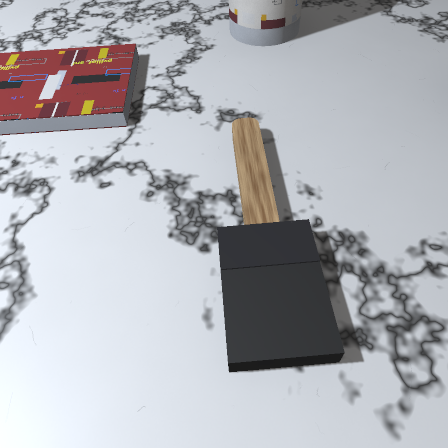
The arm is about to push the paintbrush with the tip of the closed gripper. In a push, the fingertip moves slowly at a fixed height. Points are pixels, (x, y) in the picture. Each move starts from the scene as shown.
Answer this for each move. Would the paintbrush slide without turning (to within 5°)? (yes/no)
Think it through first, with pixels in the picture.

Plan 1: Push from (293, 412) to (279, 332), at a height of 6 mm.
Center of mass: (263, 238)
The line of the push goes through the center of mass.
That leaves almost no lever to turn it.
Answer: yes

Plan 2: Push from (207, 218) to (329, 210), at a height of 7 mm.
Center of mass: (263, 238)
Looking along the push, its line passes 16 mm left of the center of mass.
Pushing on the left turns it clockwise.
Answer: no

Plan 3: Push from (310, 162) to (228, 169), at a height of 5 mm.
Center of mass: (263, 238)
Looking along the push, its line passes 56 mm right of the center of mass.
Pushing on the right turns it counterclockwise.
Answer: no

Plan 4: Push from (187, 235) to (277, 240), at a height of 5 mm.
Center of mass: (263, 238)
The line of the push goes through the center of mass.
That leaves almost no lever to turn it.
Answer: yes

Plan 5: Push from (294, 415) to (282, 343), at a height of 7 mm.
Center of mass: (263, 238)
The line of the push goes through the center of mass.
That leaves almost no lever to turn it.
Answer: yes

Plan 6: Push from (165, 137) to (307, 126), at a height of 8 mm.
Center of mass: (263, 238)
Looking along the push, its line passes 89 mm left of the center of mass.
Pushing on the left turns it clockwise.
Answer: no

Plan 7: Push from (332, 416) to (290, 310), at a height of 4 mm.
Center of mass: (263, 238)
Looking along the push, its line passes 1 mm left of the center of mass.
That leaves almost no lever to turn it.
Answer: yes
